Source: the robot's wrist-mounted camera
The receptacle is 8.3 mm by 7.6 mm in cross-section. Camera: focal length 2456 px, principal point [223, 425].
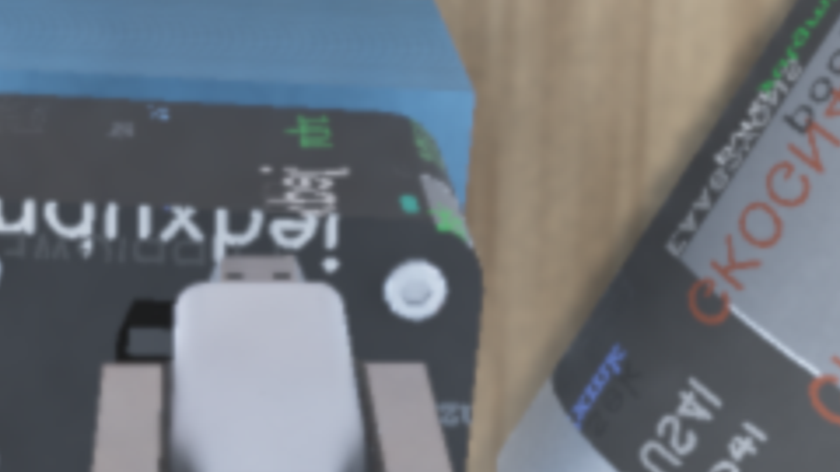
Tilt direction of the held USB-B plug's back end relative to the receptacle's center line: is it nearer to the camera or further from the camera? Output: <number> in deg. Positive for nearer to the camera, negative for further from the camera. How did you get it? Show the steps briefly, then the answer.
If it were straight, the held USB-B plug would be seen about 19° from end-on
It's seen about 17° from end-on
Its back end leans 19 - 17 = 2° nearer to the camera, so its tip points further from the camera
=> 2
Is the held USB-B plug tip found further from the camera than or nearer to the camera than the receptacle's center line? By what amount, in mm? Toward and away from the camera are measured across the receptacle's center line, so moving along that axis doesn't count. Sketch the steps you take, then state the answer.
Tip at [257, 301], receptacle at [168, 346]
Gap along the axis ≈ 6.7 mm
Pushed straight in, it lands at [255, 274]
Its miss has a component of 70.1 px nearer to the camera
Scale that way ≈ 11.99 px/mm
Offset = 70.1 / 11.99 = 5.8 mm
=> nearer, 5.8 mm
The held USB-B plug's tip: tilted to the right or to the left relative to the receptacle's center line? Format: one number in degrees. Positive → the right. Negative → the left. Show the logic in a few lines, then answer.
Tip at [257, 301]
30 mm back along its center line: [264, 435]
If it were straight, that would be at [267, 450]
The difference has a component of 3.4 px to the left
At about 15.51 px/mm, that's 3.4 / 15.51 = 0.2 mm
Its back end leans asin(0.2 / 30) = 0° that way
=> 0
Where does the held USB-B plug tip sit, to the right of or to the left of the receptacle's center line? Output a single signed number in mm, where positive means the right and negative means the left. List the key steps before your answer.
Tip at [257, 301], receptacle at [168, 346]
Gap along the axis ≈ 6.7 mm
Pushed straight in, it lands at [255, 274]
Its miss has a component of 87.6 px to the right
Scale that way ≈ 12.68 px/mm
Offset = 87.6 / 12.68 = 6.9 mm
=> 6.9
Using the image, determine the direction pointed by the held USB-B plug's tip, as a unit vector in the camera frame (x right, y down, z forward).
[0.00, -0.33, 0.94]
